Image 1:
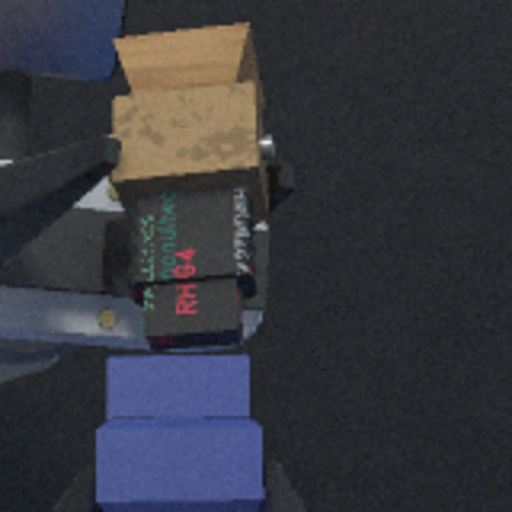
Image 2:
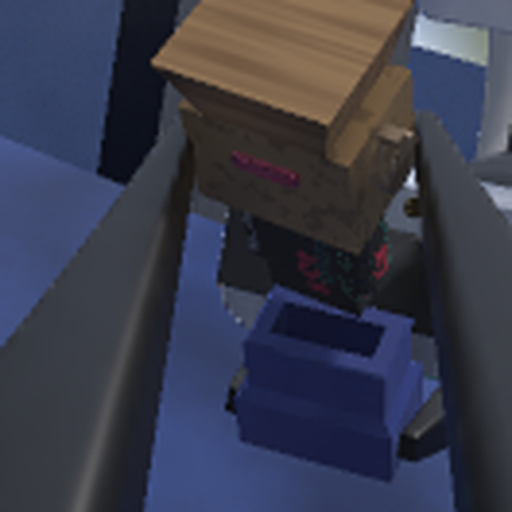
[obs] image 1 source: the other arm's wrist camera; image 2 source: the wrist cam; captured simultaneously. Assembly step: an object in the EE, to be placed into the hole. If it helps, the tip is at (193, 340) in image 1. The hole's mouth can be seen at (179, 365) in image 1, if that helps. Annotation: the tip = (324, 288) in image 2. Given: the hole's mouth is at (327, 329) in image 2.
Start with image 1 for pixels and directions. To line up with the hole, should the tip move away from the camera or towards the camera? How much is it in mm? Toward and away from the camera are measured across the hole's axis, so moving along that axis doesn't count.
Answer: away, 5.2 mm
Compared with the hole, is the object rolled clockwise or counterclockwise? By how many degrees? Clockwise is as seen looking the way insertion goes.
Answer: clockwise, 9°
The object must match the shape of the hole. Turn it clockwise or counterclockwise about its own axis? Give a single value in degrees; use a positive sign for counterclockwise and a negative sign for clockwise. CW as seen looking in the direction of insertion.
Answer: +9
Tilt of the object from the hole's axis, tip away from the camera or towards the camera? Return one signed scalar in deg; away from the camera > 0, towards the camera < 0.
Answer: -9
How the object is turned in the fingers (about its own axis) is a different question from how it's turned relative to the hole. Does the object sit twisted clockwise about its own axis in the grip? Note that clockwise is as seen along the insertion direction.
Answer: yes
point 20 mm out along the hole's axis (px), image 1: (177, 244)
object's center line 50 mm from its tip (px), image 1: (191, 78)
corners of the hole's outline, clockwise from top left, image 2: (284, 300), (387, 326), (372, 358), (268, 332)
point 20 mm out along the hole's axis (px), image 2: (324, 226)
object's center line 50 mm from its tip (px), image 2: (287, 36)
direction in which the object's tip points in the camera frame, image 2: [0.08, 0.69, 0.72]
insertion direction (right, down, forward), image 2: [0.02, 0.79, 0.61]
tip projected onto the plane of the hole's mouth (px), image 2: (324, 299)
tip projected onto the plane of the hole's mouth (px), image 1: (193, 355)
